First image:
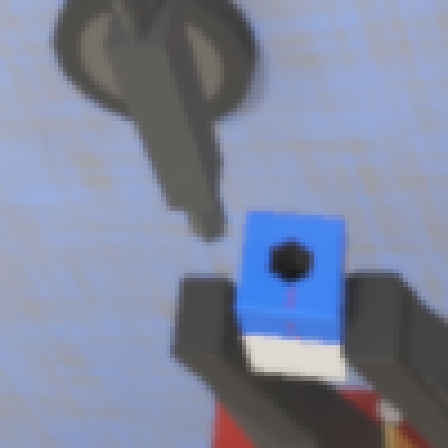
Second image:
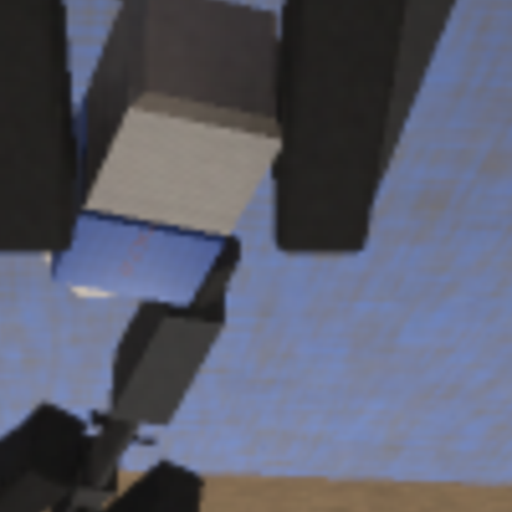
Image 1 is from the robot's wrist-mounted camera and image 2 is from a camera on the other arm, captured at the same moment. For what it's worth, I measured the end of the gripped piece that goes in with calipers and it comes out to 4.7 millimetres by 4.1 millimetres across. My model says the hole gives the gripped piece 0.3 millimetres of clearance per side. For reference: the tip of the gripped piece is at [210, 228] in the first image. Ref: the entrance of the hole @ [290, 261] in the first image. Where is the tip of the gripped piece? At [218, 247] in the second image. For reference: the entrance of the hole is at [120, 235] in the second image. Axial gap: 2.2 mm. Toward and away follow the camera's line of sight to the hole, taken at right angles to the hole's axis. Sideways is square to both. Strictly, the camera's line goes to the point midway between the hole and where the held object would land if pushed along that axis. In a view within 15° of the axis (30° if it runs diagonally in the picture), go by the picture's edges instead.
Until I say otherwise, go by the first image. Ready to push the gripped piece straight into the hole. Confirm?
No. Tilt the gripped piece's rear end 2.1 degrees to the right and 12.6 degrees toward the viewer, pivoting on its tip. Move the gripped piece 0.84 cm to the right and 0.53 cm toward the viewer. Then guide it straight in.
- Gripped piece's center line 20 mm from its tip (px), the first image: [175, 125]
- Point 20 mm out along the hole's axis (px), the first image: [277, 191]
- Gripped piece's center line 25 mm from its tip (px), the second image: [163, 346]
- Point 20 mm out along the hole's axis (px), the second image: [61, 354]
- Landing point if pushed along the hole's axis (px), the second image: [226, 233]
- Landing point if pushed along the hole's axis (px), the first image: [212, 235]
